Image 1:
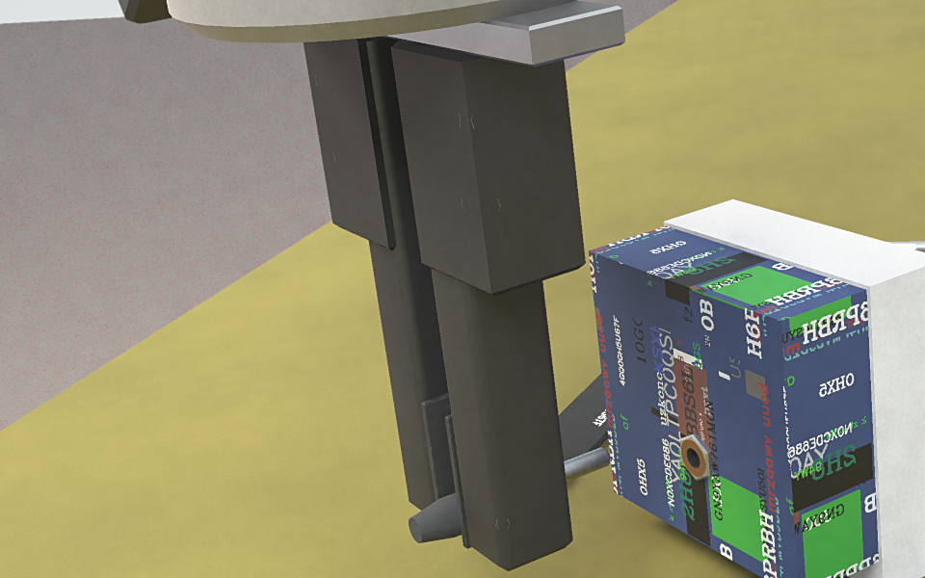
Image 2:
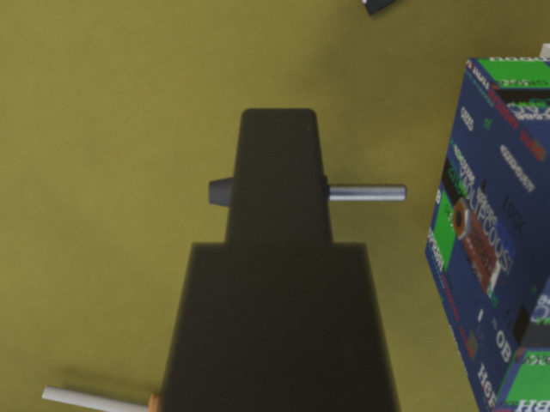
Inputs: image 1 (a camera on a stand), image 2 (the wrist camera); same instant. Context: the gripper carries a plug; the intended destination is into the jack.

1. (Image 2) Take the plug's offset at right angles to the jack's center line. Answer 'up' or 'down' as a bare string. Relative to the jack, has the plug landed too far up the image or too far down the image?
up

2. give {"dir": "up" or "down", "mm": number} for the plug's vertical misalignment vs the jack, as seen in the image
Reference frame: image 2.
{"dir": "up", "mm": 6.1}

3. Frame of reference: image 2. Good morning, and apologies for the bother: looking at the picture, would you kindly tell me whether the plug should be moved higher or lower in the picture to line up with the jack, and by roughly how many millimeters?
Lower, by 6.1 mm

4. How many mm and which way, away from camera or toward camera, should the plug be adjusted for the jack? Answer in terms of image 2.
7.4 mm away from the camera.
